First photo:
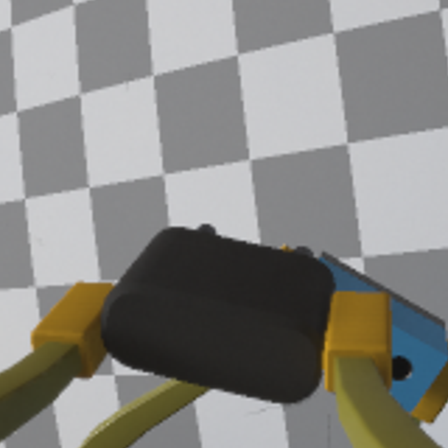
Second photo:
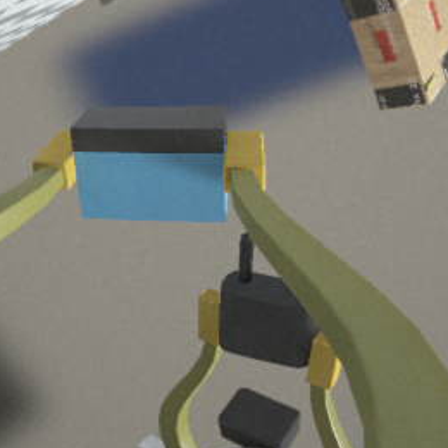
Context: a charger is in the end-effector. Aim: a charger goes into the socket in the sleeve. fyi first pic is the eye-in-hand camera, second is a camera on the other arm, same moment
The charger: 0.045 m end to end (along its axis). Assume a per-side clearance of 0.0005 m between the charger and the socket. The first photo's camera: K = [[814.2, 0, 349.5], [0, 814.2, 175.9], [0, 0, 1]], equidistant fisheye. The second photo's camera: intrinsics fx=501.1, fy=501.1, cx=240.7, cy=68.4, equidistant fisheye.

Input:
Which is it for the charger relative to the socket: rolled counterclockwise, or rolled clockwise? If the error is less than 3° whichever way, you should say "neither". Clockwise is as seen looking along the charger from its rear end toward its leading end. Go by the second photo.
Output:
counterclockwise
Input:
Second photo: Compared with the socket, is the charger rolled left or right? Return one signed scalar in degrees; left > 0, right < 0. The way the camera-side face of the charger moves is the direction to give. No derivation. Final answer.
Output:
18
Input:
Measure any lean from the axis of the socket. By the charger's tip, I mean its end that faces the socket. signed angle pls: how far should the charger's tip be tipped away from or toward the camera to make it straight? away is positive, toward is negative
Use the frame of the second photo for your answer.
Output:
-3°
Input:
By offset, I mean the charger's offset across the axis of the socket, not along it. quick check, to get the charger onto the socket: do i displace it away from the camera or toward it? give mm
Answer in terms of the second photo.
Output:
toward the camera, 13.2 mm
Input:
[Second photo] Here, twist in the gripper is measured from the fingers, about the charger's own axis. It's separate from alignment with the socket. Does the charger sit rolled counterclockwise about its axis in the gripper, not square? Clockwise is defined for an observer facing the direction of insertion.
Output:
no
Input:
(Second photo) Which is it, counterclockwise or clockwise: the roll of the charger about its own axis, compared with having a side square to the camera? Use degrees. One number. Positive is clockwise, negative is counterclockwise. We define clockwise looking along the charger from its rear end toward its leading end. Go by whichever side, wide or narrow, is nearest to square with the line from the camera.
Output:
-12
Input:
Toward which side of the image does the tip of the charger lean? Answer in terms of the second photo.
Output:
Right
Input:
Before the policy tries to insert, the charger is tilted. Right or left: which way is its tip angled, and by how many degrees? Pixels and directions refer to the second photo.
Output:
Right, 4 degrees
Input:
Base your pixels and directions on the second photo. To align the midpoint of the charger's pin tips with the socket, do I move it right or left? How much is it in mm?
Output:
left, 32.8 mm
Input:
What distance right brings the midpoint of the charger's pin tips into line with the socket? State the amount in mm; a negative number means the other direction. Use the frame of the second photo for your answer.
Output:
-32.8
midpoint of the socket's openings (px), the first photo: (362, 348)
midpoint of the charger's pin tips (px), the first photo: (254, 244)
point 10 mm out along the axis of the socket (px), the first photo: (360, 365)
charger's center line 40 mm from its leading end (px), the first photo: (215, 334)
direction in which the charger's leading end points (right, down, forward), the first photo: [0.03, -0.25, 0.97]
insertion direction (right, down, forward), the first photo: [0.06, -0.17, 0.98]
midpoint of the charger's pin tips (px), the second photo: (277, 241)
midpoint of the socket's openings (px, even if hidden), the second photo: (157, 204)
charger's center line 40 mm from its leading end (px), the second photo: (267, 340)
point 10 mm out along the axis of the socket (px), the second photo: (160, 237)
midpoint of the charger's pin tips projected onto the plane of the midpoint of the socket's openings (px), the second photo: (279, 179)
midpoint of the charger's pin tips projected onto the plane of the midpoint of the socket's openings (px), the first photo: (271, 220)
